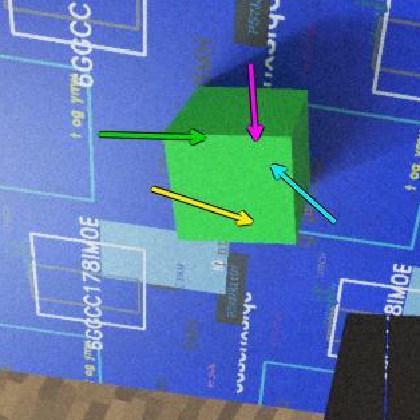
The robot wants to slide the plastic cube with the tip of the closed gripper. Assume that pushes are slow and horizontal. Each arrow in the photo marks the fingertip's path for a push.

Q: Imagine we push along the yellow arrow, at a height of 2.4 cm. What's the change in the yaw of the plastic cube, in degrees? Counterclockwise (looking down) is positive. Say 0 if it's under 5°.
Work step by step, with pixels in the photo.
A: The push goes from (153, 189) to (250, 221).
In the photo, it goes mostly right.
The center of mass is at (244, 162).
The push's line passes below the center of mass.
Pushing right, below the center of mass, turns it counterclockwise.
Answer: 49
